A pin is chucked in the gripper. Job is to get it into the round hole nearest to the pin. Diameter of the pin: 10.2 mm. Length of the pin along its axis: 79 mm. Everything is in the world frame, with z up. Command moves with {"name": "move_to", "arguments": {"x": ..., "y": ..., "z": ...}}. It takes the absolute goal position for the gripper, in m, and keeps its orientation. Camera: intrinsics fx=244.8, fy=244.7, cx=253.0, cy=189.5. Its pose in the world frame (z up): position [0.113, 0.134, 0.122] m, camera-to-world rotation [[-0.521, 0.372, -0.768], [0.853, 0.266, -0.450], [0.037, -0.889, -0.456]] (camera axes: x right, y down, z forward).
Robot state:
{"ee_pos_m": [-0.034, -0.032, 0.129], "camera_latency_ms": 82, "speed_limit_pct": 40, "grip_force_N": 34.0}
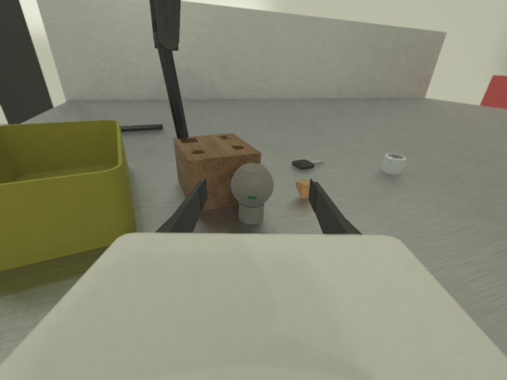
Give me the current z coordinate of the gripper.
0.129 m
